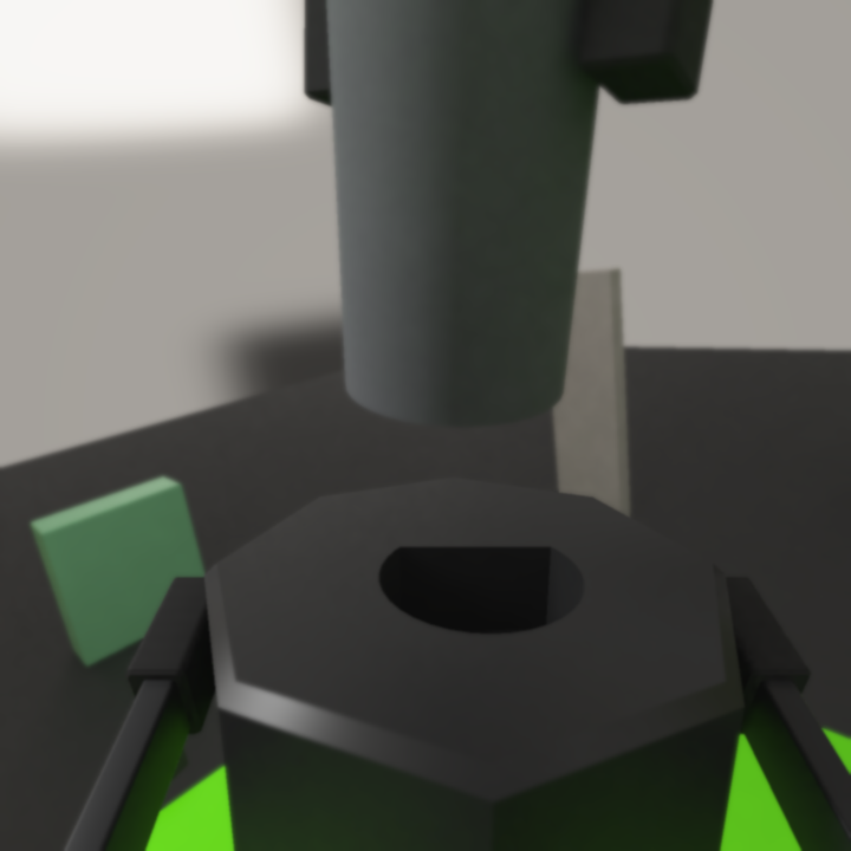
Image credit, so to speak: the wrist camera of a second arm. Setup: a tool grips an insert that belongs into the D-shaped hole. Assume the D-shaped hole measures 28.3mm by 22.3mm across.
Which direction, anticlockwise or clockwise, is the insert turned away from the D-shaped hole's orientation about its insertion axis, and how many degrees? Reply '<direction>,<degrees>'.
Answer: anticlockwise,35.0
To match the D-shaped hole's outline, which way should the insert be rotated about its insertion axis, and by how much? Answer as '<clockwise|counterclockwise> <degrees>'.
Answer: clockwise 35.0
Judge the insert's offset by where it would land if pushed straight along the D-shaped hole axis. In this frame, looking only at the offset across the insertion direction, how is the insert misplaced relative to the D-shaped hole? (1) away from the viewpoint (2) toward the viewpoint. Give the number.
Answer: 1
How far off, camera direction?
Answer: 1 mm too far from the camera.
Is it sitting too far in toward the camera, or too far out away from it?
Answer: Too far out away from it
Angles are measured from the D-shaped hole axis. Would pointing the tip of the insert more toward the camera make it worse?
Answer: No
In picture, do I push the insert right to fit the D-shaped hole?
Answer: Yes
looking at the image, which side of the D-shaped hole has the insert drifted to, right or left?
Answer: left
